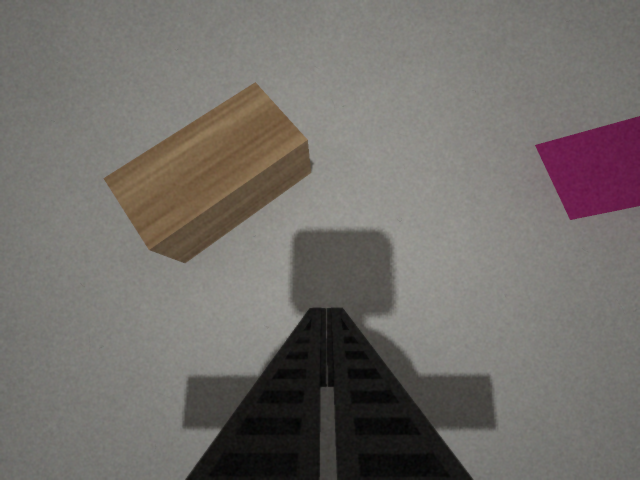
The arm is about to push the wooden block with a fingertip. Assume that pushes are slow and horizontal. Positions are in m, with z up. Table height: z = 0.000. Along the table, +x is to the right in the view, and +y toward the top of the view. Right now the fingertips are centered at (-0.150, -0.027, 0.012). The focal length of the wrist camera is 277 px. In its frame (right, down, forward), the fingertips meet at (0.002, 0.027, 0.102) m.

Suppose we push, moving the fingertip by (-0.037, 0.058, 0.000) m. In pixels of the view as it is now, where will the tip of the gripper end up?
(238, 170)

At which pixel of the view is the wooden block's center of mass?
(219, 175)

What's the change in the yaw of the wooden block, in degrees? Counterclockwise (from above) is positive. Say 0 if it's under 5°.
15

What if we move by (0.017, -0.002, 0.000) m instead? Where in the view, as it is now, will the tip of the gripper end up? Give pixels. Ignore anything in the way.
(373, 318)

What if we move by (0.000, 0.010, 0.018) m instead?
(326, 277)
